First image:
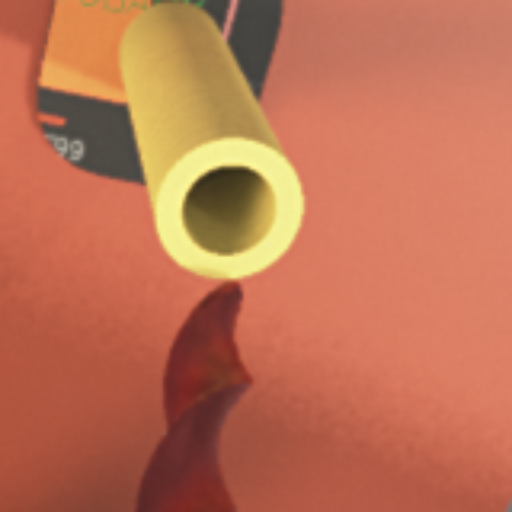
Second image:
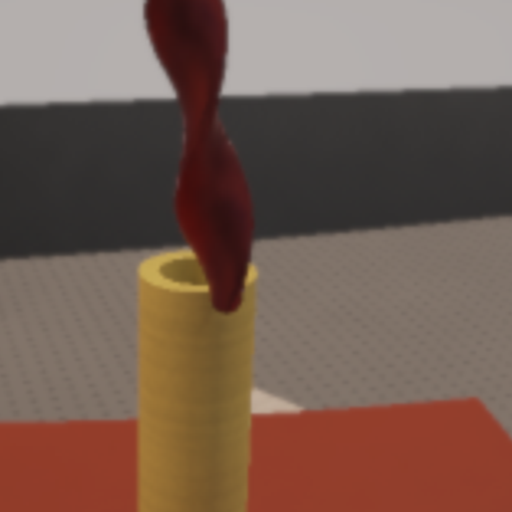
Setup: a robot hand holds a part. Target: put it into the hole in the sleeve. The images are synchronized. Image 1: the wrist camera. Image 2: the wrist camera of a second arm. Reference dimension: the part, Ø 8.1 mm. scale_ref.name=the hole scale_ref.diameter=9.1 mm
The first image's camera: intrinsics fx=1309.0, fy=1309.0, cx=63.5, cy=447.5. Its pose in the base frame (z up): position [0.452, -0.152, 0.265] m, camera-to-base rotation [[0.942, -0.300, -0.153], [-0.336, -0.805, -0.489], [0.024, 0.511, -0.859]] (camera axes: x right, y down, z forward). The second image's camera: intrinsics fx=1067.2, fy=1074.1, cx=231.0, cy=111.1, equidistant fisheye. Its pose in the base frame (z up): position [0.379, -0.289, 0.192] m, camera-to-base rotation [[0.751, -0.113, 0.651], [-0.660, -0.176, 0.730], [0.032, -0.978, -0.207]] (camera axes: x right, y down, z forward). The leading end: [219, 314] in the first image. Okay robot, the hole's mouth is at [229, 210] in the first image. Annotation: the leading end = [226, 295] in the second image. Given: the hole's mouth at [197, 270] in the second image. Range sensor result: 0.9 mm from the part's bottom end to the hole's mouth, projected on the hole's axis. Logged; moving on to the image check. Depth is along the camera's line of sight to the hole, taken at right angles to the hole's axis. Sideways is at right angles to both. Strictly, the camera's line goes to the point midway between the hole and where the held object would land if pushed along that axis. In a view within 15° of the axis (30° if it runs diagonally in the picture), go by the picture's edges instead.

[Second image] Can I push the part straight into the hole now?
Not yet. Swing the part's rear end 9° right and 7° away from the camera, pivoting on its leading end. Move the part 3.3 mm left and 9.7 mm away from the camera. Then slide it straight in.
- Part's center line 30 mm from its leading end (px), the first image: [190, 493]
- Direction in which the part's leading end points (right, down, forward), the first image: [0.17, -0.55, 0.81]
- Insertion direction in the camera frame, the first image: [-0.02, -0.51, 0.86]
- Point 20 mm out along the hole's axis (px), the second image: [202, 101]
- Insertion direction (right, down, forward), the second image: [-0.03, 0.98, 0.21]
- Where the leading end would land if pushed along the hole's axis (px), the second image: [226, 303]
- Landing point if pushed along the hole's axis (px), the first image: [217, 310]
